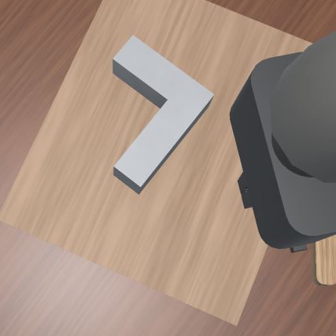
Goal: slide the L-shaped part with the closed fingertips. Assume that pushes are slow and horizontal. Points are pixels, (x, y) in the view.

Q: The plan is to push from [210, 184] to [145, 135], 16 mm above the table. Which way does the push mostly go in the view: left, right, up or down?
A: left

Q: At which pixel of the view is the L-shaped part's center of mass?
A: [157, 112]

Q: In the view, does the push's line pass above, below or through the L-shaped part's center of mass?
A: Below it

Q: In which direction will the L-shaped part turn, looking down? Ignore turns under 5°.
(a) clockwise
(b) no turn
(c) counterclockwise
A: a
